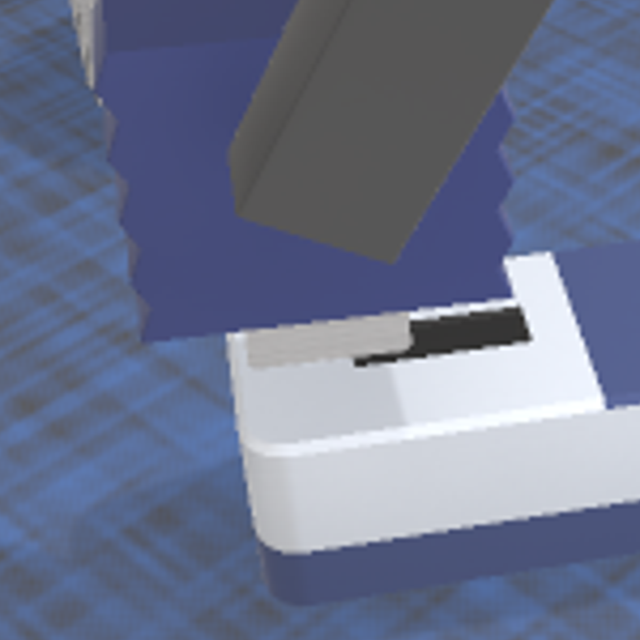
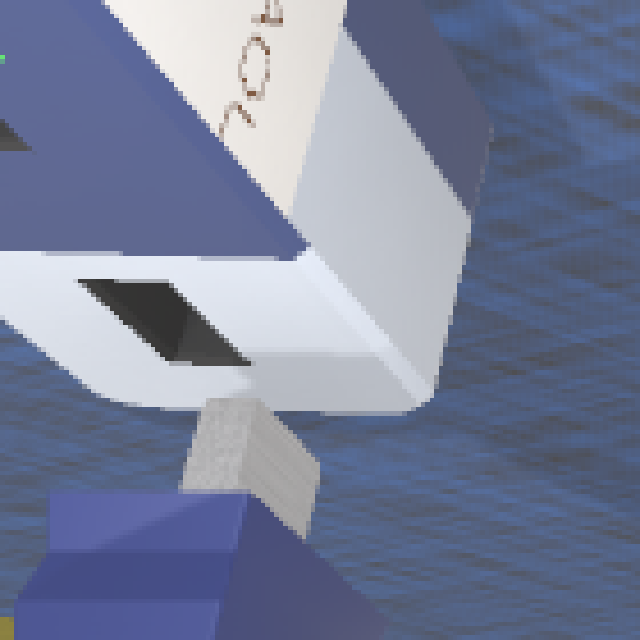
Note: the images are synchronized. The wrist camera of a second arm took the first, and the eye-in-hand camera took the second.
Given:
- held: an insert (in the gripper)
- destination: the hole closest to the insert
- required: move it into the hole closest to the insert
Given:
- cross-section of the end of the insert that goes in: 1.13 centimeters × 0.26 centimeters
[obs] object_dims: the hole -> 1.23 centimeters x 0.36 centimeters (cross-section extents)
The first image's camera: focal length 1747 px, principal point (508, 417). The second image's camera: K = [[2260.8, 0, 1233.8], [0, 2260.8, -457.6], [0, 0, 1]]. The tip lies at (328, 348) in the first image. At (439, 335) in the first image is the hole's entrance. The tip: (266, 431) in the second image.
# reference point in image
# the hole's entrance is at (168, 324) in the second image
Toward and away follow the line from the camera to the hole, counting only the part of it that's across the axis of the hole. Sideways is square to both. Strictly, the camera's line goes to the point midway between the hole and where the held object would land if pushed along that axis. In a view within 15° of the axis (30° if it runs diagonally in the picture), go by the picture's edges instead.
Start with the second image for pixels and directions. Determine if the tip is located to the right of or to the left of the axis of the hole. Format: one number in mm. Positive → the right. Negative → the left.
5.9
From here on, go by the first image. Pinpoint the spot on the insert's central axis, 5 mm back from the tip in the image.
(323, 292)
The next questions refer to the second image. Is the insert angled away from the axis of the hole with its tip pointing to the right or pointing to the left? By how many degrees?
1° left
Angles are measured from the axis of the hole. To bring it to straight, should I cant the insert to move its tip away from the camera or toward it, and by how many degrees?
Tip toward the camera, 2°
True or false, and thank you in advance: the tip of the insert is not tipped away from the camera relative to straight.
False
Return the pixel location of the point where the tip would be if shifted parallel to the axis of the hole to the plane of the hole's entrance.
(280, 376)
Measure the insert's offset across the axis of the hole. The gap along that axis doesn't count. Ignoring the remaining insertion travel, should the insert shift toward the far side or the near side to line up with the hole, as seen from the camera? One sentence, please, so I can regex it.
It should shift toward the near side.
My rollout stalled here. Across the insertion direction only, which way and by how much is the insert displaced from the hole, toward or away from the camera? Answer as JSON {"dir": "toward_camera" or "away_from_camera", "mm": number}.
{"dir": "away_from_camera", "mm": 6.5}
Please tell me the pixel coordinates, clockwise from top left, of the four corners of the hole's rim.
(85, 281), (162, 283), (245, 363), (174, 361)
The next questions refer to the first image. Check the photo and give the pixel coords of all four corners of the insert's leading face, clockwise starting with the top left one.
(250, 346), (401, 327), (407, 350), (253, 369)
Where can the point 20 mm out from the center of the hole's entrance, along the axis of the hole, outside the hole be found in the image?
(423, 98)
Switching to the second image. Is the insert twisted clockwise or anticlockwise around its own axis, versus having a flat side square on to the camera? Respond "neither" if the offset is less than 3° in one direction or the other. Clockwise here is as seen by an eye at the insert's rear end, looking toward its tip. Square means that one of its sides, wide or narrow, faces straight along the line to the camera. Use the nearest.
anticlockwise
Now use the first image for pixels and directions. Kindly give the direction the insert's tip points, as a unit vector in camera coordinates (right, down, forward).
[-0.01, 0.73, 0.69]
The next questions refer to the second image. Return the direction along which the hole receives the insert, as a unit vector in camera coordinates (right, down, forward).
[0.02, -0.80, 0.60]
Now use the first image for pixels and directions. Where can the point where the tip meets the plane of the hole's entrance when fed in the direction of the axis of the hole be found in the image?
(332, 378)
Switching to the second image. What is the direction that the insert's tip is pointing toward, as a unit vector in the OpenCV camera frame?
[-0.01, -0.79, 0.62]
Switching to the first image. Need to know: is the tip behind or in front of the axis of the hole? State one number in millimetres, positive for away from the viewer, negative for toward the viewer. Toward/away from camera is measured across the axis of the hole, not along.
-3.7
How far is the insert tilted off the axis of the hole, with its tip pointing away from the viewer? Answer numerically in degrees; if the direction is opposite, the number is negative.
1
